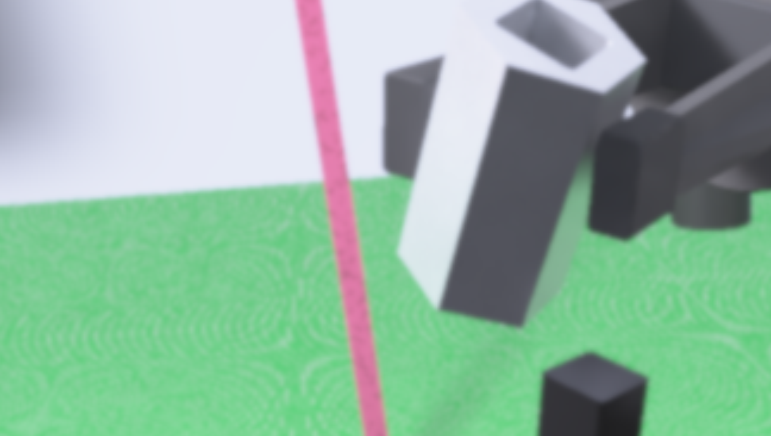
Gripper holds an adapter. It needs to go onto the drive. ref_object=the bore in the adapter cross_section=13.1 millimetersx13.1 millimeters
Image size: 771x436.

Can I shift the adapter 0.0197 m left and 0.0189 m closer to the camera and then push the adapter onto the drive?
No. That move goes the wrong way. Swing the adapter's tail end 12° left and 16° farther from the camera, pivoting on its leading end. Turn it 14° clockwise, as seen from its tail end. Shift the adapter 0.0197 m right and 0.0189 m closer to the camera. Then push it straight on.
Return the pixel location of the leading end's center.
(480, 273)
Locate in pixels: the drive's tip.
(596, 375)
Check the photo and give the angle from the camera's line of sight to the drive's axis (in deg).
63°
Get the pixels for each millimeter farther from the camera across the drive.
2.9
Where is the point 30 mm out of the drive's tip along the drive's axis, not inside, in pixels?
(616, 191)
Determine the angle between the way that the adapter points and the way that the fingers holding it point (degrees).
100°
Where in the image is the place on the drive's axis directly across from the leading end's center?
(600, 334)
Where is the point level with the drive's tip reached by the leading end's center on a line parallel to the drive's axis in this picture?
(478, 312)
